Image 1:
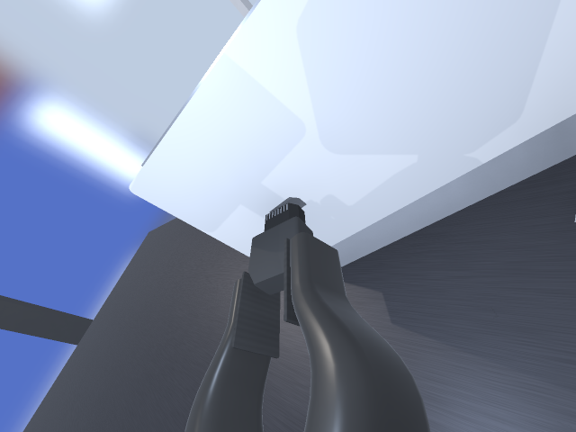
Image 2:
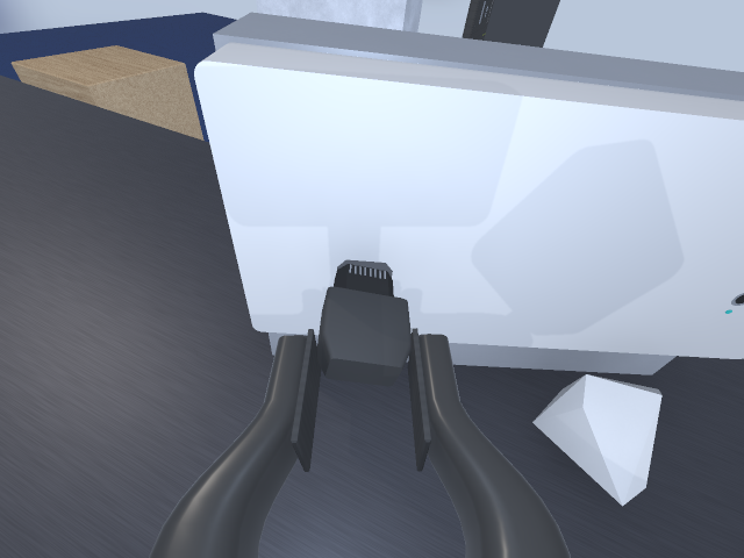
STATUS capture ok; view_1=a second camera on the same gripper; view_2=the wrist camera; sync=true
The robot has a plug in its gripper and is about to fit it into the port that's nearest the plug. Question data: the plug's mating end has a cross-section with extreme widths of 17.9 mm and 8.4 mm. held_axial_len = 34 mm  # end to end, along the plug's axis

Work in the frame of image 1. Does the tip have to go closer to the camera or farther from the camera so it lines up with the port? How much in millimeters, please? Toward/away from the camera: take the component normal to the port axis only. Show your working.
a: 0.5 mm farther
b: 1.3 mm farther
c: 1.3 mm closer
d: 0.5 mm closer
Image 1: tip at (282, 214), port at (285, 209)
Image 2: tip at (364, 276), port at (364, 271)
Let g be the gap along the axis, d the offset away from image 1's camera, and s the offset to the right in image 1
s ≈ -1.5 mm
In image 1 it looks 2.1 mm out along the axis: 0.68 g + 0.73 d + 0.01 s = 2.1
In image 2 it looks 0.0 mm across the axis (right is positive): -0.76 d + 0.65 s = 0.0
Solving: g = 4.5 mm, d = -1.3 mm
Answer: b

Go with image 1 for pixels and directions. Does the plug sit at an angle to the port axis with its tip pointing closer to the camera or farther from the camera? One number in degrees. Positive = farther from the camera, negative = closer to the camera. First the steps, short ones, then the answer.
If it were straight, the plug would be seen about 44° from end-on
It's seen about 44° from end-on
Its rear end leans 44 - 44 = 0°
Answer: 0

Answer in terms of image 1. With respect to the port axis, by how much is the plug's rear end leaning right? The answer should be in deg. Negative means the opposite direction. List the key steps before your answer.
Tip at (282, 214)
30 mm back along its center line: (281, 272)
If it were straight, that would be at (281, 272)
The difference has a component of 0.2 px right
At about 2.81 px/mm, that's 0.2 / 2.81 = 0.1 mm
Its rear end leans asin(0.1 / 30) = 0° that way
Answer: 0

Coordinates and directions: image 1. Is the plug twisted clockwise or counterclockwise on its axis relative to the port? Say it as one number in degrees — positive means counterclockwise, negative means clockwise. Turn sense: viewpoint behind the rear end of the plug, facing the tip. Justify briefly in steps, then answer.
Across its tip, its midline runs from (266, 222) to (299, 205)
Matched to the port, that would run from (268, 224) to (297, 203)
So it's rolled about 9° clockwise
Answer: -9
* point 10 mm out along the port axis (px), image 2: (364, 293)
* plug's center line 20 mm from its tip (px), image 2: (363, 327)
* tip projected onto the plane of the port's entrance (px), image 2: (364, 266)
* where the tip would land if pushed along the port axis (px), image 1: (282, 207)

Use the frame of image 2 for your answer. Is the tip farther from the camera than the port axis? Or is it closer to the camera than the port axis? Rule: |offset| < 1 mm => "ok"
closer
